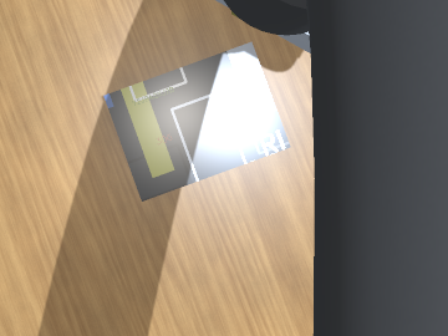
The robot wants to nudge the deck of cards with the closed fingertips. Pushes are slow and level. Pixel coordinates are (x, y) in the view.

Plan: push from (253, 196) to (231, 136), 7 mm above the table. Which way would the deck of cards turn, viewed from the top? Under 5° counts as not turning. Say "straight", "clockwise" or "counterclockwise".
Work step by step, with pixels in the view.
In the view, it goes mostly up.
The center of mass is at (196, 121).
The push's line passes right of the center of mass.
Pushing up, right of the center of mass, turns it counterclockwise.
Answer: counterclockwise
